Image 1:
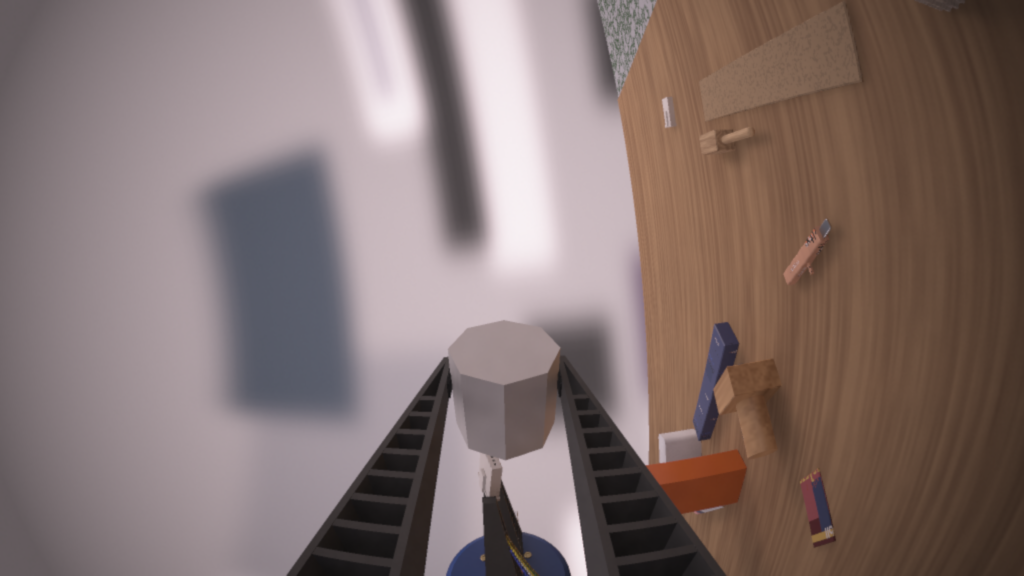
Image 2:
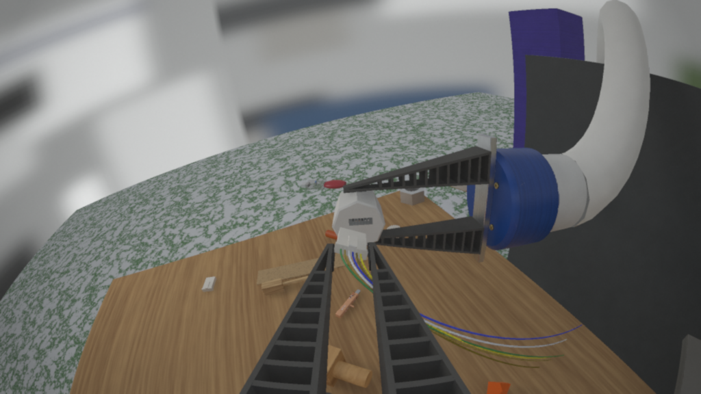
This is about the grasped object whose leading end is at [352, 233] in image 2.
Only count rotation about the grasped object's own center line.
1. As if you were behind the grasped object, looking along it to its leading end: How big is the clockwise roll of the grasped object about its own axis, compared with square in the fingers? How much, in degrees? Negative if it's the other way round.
17

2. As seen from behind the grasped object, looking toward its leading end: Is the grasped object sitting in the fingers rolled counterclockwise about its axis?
No
